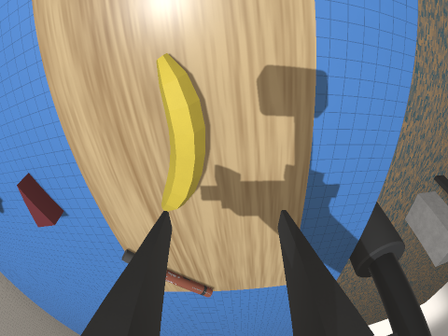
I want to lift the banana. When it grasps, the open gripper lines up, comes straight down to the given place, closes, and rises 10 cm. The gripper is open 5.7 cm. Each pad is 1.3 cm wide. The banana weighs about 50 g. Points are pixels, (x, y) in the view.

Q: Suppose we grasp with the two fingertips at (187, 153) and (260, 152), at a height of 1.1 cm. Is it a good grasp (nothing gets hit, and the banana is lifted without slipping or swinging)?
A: No
